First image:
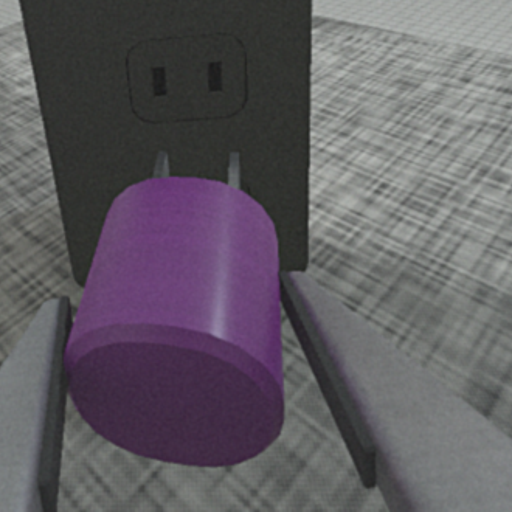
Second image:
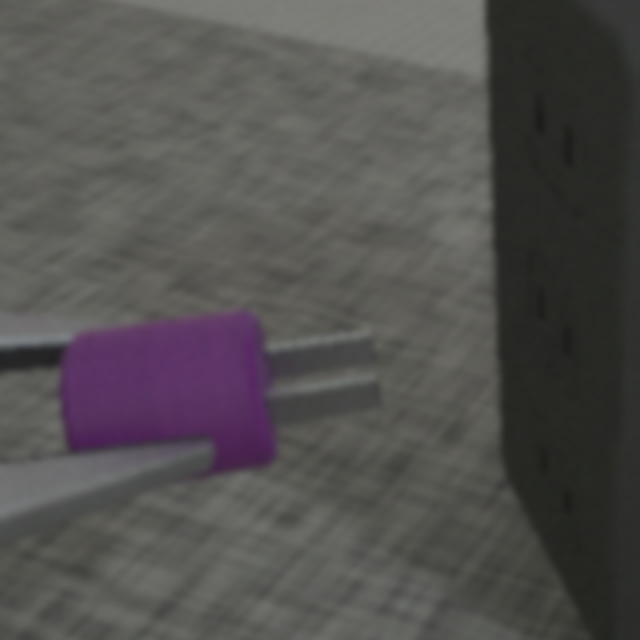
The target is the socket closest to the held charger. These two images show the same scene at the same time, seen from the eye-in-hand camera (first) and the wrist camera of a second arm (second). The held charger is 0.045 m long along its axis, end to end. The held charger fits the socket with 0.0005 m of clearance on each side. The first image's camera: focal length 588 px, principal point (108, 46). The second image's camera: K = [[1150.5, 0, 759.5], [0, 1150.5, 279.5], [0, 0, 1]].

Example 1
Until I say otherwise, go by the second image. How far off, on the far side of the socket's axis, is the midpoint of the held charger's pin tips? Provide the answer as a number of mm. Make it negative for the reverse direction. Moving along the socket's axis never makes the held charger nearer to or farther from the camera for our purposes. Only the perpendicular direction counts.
0.6
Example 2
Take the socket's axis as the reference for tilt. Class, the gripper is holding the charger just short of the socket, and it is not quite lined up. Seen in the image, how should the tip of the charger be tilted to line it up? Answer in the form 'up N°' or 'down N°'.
up 4°
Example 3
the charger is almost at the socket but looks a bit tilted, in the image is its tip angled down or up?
its tip is angled down.
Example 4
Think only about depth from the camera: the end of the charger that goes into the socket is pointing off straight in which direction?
Toward the camera
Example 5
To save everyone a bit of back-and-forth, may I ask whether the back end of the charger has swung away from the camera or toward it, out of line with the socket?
Away
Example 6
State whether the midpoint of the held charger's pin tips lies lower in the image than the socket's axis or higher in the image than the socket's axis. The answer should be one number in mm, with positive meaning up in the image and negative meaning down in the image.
-0.7
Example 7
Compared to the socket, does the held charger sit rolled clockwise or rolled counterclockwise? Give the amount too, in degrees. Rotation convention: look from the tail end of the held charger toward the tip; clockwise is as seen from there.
0°
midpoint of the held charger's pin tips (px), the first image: (199, 165)
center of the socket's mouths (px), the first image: (187, 80)
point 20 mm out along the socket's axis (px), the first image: (194, 126)
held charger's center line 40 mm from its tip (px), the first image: (172, 370)
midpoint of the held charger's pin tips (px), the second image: (377, 368)
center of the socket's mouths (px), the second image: (554, 324)
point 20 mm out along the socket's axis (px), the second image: (444, 349)
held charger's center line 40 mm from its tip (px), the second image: (114, 410)
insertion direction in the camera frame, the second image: [0.87, -0.20, 0.46]
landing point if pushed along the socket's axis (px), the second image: (553, 328)
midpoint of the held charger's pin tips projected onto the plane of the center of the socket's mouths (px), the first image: (187, 83)
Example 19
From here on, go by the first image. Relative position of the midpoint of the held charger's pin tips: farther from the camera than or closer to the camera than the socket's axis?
farther
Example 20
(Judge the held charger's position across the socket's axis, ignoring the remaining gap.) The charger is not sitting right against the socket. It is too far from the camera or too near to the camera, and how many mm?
Too far from the camera, by 0.9 mm.
